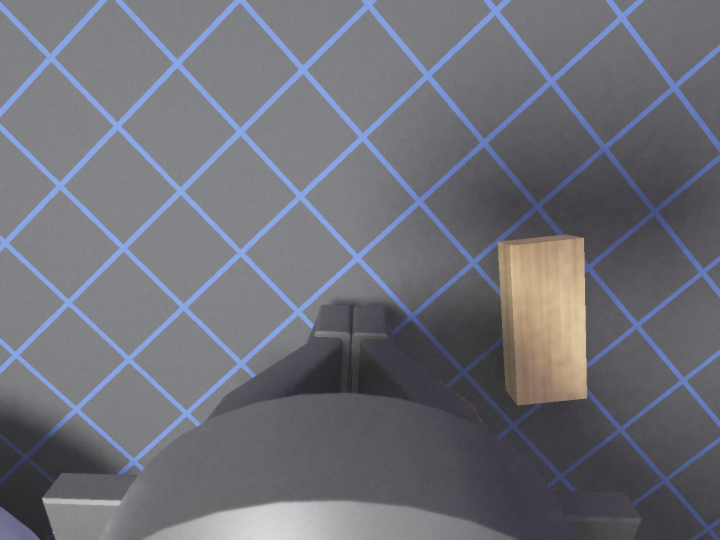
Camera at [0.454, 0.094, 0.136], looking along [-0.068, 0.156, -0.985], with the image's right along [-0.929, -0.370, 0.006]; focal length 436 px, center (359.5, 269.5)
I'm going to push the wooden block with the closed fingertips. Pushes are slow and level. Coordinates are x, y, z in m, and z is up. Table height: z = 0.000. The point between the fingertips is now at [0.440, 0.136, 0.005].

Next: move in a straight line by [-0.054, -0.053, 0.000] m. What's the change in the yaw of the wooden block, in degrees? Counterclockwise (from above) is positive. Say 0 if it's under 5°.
-50
